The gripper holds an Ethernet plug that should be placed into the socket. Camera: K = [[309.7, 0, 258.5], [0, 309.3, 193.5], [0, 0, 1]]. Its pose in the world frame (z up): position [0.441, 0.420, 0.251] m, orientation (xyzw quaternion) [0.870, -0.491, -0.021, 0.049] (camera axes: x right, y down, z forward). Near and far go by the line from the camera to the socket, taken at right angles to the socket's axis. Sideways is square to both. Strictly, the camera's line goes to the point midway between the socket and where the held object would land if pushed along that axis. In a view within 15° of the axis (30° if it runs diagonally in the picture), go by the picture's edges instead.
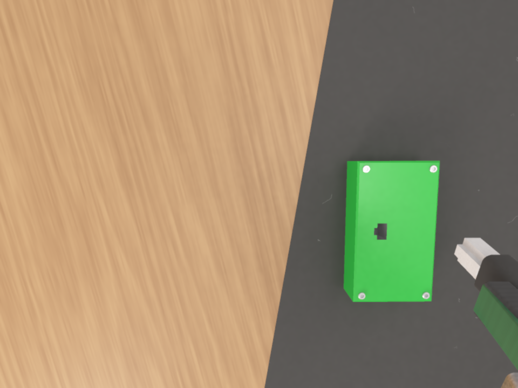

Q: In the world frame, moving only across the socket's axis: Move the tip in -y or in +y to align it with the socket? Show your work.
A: Move down in the image ≈ 11.7 mm, along [-1.00, -0.09, 0.00]
Move away from the camera ≈ 3.9 mm, along [0.09, -1.00, 0.00]
y: 11.7 × -0.09 + 3.9 × -1.0 = -5.0 mm
Answer: -y
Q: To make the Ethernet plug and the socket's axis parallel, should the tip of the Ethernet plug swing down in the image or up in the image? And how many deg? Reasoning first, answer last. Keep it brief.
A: Tip at (468, 249)
20 mm back along its center line: (501, 279)
If it were straight, that would be at (505, 264)
The difference has a component of 15.6 px down in the image
At about 2.73 px/mm, that's 15.6 / 2.73 = 5.7 mm
Its tail end leans asin(5.7 / 20) = 17° that way, so its tip points up in the image
Answer: 17° down
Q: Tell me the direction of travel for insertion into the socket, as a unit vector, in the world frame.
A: [0.00, 0.00, -1.00]
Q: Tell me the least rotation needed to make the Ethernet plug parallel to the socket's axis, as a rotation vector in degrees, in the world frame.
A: [-9, 16, 0]
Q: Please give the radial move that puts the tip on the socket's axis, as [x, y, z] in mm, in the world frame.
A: [-11.3, -5.0, 0.0]
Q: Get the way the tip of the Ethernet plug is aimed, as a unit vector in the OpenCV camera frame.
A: [0.00, -0.41, 0.91]
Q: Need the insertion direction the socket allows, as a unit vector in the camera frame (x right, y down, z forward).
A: [-0.01, -0.11, 0.99]
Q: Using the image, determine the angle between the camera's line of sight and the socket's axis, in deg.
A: 26
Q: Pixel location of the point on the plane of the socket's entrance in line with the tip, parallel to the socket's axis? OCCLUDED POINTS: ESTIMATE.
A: (385, 214)
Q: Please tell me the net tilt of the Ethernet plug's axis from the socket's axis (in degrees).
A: 18
